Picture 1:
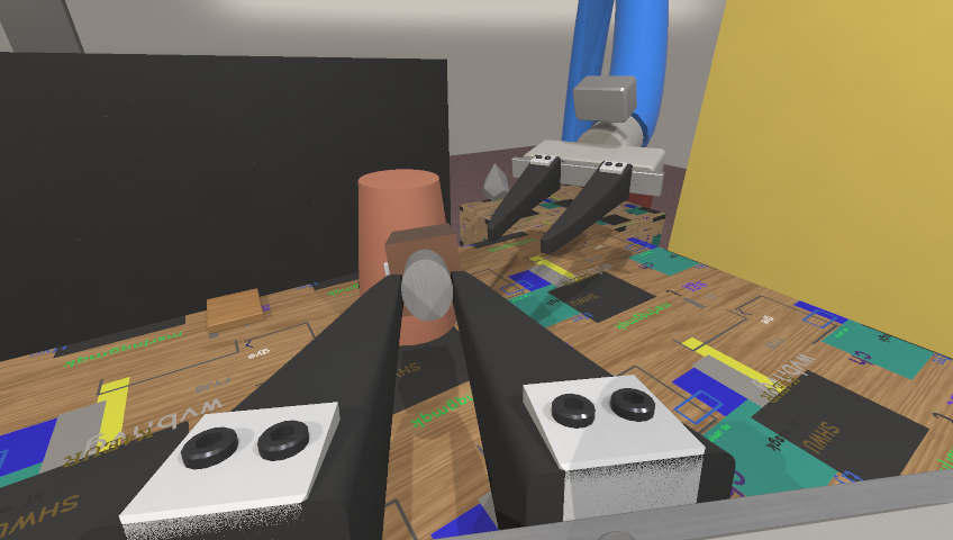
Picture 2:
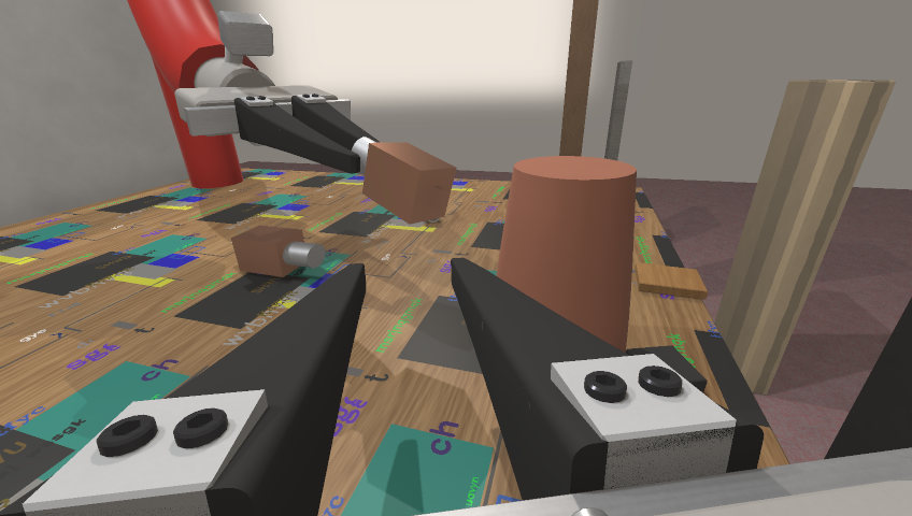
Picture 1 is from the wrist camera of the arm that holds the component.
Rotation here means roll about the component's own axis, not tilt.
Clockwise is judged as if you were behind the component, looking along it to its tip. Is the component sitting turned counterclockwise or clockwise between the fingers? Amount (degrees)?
6 deg counterclockwise

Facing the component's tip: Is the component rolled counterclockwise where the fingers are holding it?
no

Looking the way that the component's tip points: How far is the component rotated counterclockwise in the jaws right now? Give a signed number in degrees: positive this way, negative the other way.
+6

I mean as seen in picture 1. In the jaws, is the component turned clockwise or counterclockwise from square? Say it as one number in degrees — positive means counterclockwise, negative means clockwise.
+6
